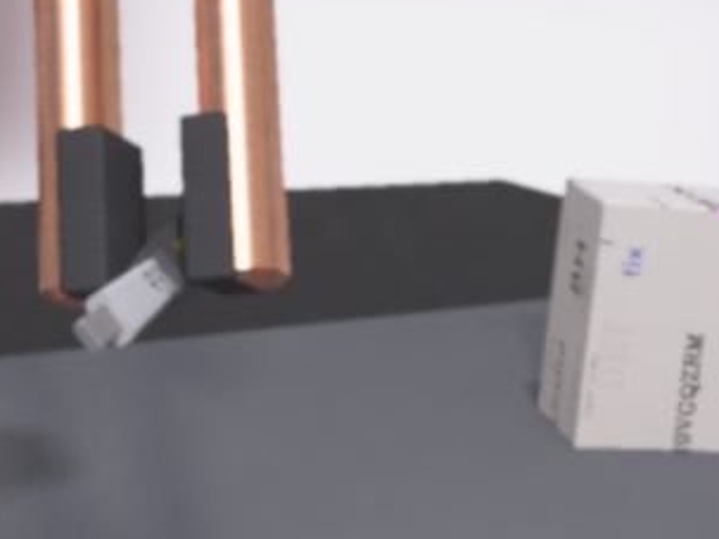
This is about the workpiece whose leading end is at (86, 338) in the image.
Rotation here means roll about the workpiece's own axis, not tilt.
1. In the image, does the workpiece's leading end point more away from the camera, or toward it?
toward

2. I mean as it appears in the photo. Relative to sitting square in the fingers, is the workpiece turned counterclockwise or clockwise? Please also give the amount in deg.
31° counterclockwise

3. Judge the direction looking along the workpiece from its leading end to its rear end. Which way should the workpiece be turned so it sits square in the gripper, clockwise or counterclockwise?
clockwise
